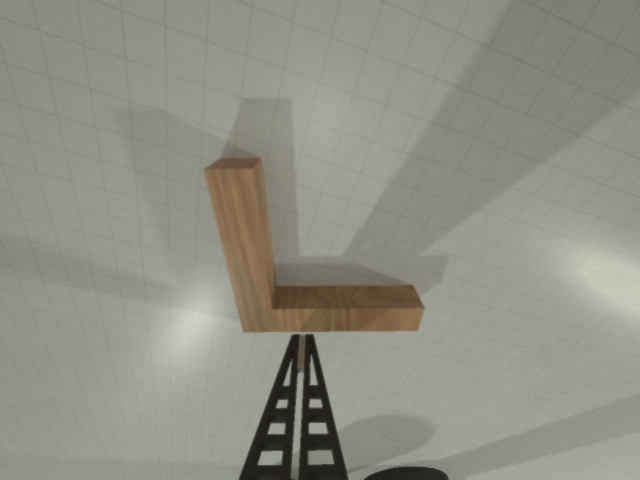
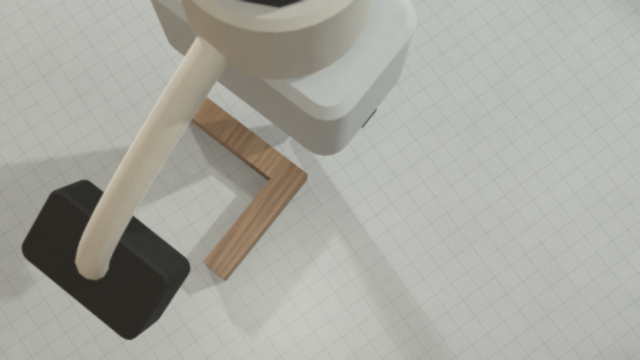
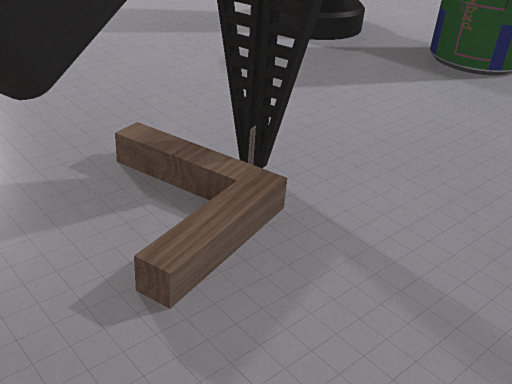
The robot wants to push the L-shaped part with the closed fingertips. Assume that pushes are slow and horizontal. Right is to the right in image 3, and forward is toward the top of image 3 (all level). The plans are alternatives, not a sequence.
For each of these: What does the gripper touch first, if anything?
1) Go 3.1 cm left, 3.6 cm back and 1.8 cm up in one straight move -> The L-shaped part
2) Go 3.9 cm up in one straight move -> Nothing
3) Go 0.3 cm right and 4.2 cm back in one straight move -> The L-shaped part
